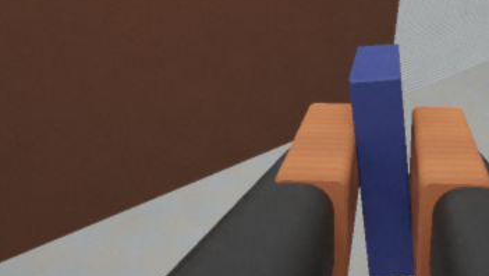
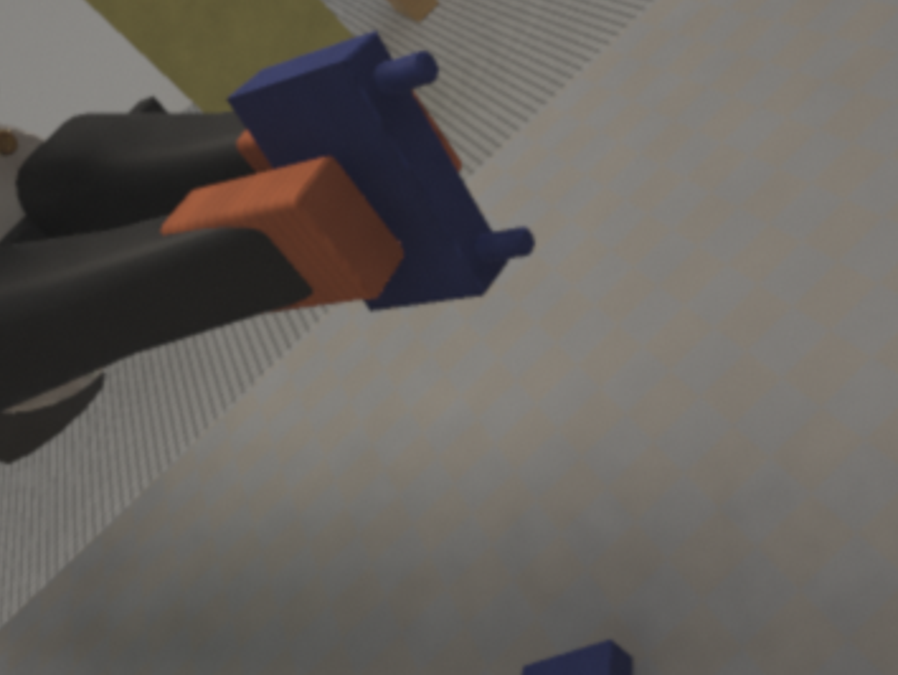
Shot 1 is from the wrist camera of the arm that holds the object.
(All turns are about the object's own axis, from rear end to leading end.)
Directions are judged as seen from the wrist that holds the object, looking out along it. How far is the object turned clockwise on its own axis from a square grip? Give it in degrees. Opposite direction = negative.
-6

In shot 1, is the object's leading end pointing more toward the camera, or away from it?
away
